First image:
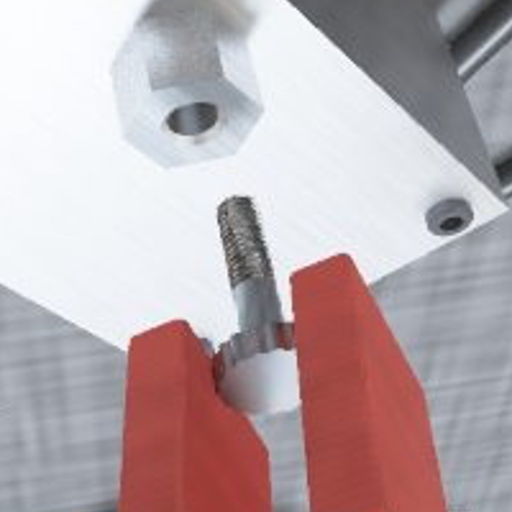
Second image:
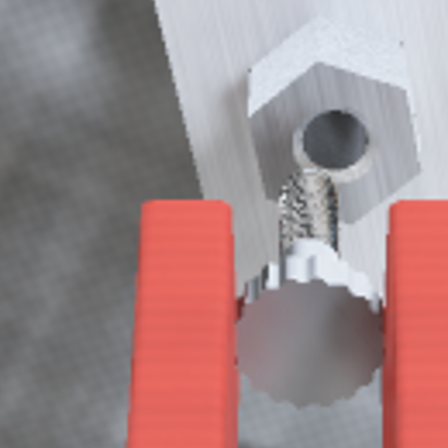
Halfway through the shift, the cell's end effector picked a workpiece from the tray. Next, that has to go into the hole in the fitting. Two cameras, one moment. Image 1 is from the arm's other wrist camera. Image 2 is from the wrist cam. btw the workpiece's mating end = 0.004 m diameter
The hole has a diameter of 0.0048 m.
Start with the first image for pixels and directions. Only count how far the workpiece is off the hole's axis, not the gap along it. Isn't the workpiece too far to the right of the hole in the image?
Yes
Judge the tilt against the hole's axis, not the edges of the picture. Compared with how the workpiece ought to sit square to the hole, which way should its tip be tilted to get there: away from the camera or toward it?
Toward it
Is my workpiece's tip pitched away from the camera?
Yes.
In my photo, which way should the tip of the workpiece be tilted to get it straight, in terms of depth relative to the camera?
Toward the camera
